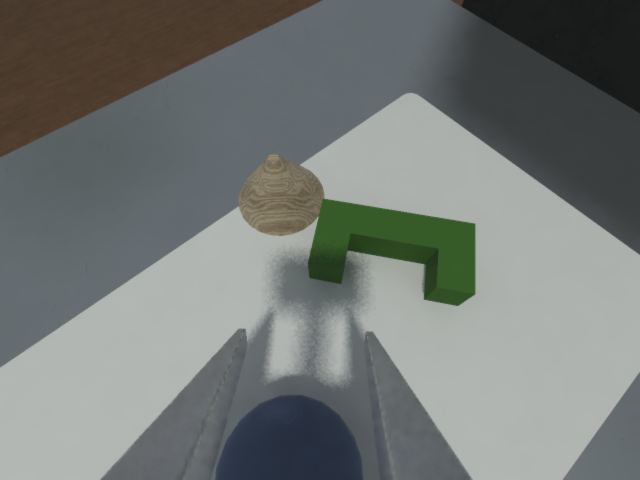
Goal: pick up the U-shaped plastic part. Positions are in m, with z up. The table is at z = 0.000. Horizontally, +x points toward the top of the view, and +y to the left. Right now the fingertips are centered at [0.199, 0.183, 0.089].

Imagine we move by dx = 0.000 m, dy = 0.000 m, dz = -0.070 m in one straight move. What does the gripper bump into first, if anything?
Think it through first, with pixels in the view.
Path of the gripper's tip: [305, 338] to [311, 356]
Height above the table: 0.089 m to 0.019 m
After 0.049 m, a finger hits the ball at [246, 441].
Answer: The ball

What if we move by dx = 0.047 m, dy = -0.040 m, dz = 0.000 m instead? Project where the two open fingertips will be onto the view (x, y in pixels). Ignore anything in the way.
[338, 236] and [441, 238]

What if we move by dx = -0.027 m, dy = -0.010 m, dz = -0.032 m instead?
[277, 406] and [382, 409]

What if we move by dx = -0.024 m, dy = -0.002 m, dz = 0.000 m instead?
[247, 398] and [374, 401]

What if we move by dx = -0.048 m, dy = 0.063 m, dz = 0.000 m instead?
[62, 473] and [198, 477]
